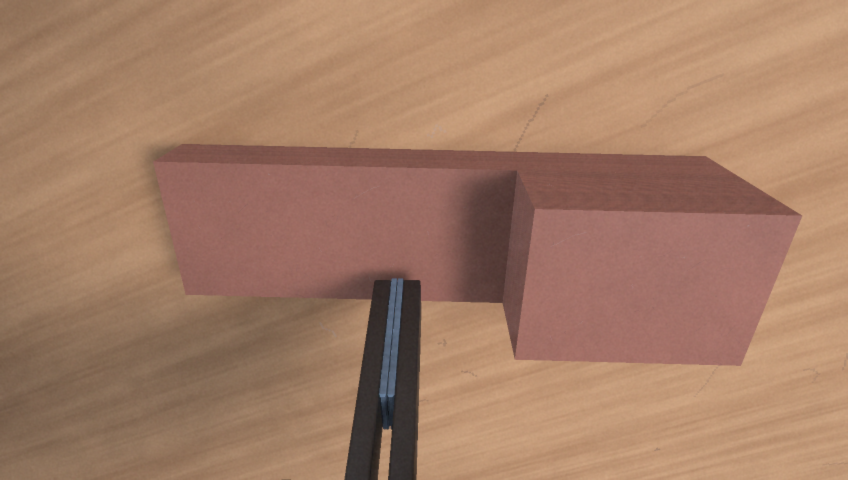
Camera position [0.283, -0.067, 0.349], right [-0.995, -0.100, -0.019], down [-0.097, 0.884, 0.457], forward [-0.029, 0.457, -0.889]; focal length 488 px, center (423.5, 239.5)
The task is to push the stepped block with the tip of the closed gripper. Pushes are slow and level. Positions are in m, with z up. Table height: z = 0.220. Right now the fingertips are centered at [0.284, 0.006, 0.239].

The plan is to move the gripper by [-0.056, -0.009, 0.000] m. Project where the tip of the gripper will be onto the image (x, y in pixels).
[612, 285]

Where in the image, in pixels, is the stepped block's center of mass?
[502, 240]

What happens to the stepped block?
It slides, and turns counterclockwise by about 10° (seen from above).
